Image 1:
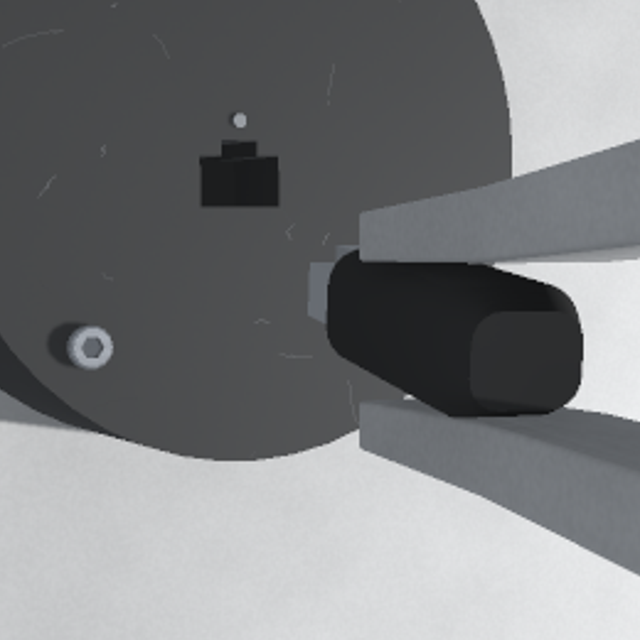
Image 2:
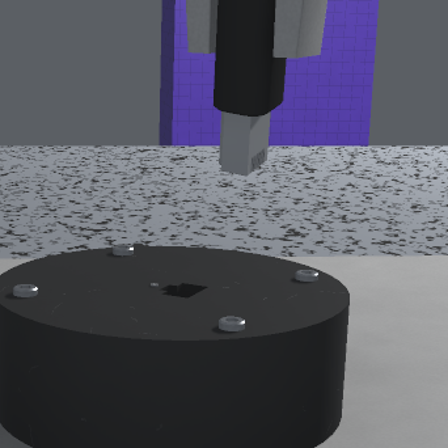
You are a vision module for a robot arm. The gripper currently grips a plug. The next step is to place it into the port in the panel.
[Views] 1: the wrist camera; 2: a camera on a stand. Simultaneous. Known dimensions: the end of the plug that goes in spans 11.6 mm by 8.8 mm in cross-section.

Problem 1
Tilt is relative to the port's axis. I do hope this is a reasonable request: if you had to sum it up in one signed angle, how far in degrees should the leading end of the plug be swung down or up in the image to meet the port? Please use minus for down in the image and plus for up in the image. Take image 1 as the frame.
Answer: -6°

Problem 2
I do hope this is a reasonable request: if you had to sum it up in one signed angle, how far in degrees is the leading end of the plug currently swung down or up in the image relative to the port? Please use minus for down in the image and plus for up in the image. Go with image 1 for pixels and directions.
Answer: +6°

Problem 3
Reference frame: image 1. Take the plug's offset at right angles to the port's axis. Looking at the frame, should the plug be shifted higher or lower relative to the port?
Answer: Higher

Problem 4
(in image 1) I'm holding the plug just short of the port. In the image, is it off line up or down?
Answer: down

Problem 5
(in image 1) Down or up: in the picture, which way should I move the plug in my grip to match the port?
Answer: up

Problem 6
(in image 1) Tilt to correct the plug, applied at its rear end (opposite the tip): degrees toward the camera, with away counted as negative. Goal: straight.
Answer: -11°
